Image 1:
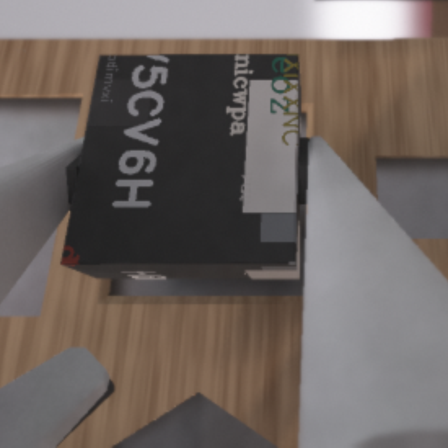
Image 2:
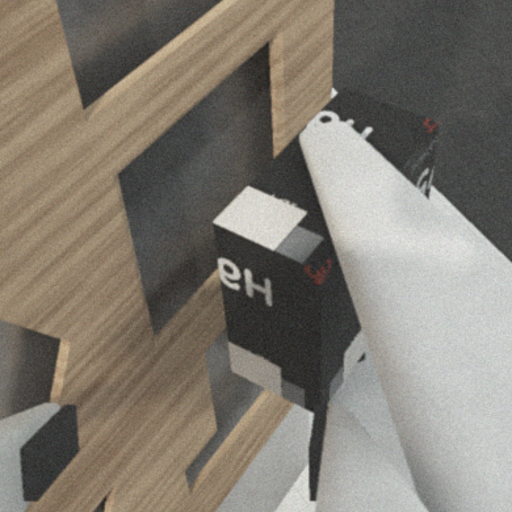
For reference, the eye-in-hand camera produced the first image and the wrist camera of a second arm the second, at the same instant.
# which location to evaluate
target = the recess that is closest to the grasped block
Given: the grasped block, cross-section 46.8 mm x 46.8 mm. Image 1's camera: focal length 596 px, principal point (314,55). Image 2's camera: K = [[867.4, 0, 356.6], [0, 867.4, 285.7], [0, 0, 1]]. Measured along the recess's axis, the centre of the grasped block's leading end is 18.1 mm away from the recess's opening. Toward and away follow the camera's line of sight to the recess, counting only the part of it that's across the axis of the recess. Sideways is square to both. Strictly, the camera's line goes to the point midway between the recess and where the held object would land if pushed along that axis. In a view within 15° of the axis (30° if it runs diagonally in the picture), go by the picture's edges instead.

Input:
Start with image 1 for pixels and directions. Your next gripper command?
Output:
It's lined up and straight, so guide it straight in.
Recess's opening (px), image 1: (213,195)
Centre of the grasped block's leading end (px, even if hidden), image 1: (206,179)
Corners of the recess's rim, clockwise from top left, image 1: (133,109), (306,109), (305,295), (106,295)
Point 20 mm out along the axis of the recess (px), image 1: (201,175)
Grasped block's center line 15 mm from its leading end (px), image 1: (195,161)
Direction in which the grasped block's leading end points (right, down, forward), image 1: [0.01, 0.46, 0.89]
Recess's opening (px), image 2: (217,195)
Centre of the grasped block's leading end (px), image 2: (285,231)
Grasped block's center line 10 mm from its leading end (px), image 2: (325,249)
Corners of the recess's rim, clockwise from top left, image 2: (121,176), (277,38), (283,208), (159,344)
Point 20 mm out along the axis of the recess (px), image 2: (293,229)
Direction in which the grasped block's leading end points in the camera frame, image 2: [-0.87, -0.40, 0.29]
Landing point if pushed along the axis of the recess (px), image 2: (216,199)
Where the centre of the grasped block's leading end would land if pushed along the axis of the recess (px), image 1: (217,197)
